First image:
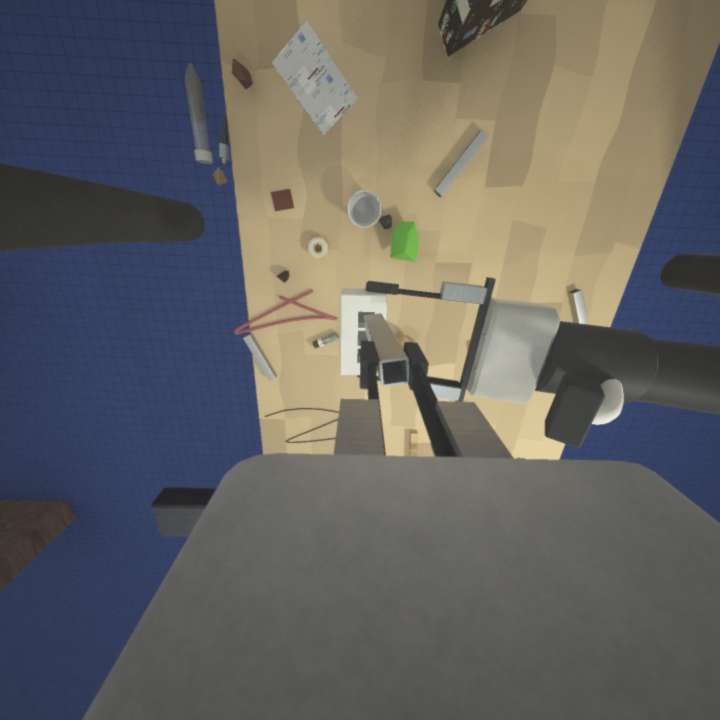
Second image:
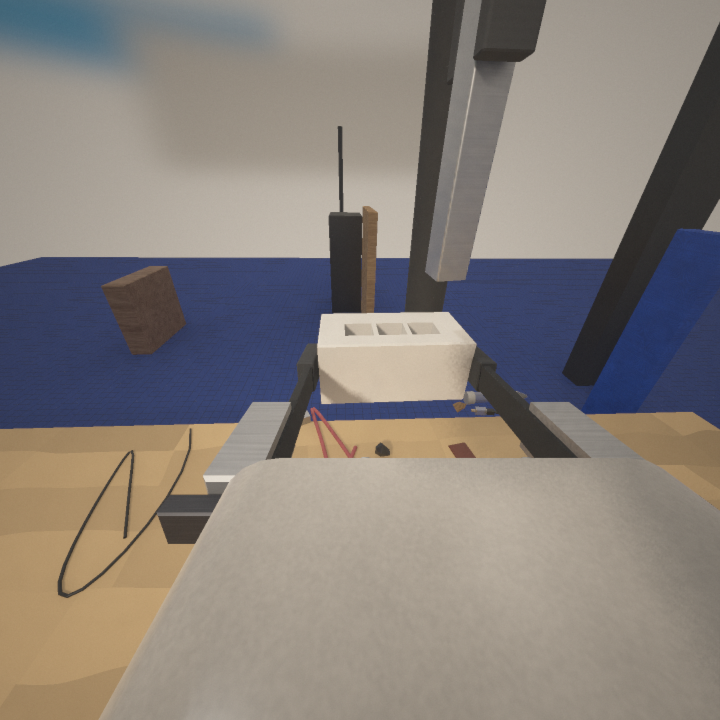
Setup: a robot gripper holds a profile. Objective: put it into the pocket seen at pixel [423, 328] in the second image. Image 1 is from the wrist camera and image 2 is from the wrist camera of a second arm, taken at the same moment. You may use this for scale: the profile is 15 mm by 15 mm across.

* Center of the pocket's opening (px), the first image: [366, 320]
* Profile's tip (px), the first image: [373, 323]
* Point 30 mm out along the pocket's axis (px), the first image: [366, 329]
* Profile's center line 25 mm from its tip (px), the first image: [377, 331]
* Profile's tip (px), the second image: [444, 275]
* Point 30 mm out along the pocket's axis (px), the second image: [430, 273]
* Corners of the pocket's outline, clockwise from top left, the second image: [406, 322], [432, 322], [440, 333], [412, 334]
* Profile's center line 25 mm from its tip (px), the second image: [455, 219]
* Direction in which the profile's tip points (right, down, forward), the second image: [-0.02, 0.82, 0.58]
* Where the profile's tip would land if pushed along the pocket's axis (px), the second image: [435, 332]
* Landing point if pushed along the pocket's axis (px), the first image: [372, 314]
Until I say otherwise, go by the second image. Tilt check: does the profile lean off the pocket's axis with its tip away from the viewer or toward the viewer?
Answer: Away
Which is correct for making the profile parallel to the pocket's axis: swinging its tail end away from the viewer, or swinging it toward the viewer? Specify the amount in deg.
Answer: 4 degrees away
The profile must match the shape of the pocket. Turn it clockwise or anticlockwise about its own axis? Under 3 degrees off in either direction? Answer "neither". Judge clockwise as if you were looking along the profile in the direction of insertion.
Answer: Clockwise
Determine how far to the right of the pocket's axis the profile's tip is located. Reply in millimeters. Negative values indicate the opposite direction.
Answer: 7.0
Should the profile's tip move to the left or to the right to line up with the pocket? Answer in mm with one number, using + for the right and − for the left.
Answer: -7.0
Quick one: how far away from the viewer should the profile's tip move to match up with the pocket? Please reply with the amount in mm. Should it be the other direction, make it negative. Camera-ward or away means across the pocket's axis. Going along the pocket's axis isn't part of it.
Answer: 3.3
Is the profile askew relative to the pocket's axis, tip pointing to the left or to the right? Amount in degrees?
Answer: 1 degree left
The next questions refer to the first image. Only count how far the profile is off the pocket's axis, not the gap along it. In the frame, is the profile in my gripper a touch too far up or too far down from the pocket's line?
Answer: up
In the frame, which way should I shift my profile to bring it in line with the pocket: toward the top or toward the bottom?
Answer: bottom
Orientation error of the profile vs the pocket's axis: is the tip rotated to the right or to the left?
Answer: Left
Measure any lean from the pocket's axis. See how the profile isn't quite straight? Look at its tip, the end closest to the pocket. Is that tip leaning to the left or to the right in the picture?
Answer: Left
